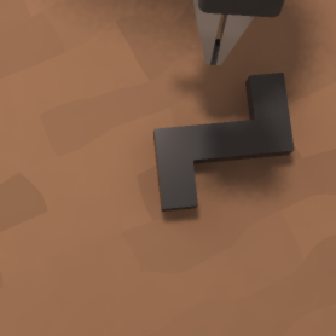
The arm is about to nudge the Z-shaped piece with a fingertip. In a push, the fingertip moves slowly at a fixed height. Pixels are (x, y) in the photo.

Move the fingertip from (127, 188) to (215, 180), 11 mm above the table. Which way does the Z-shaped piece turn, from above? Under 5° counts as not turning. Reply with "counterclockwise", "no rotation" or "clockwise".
counterclockwise
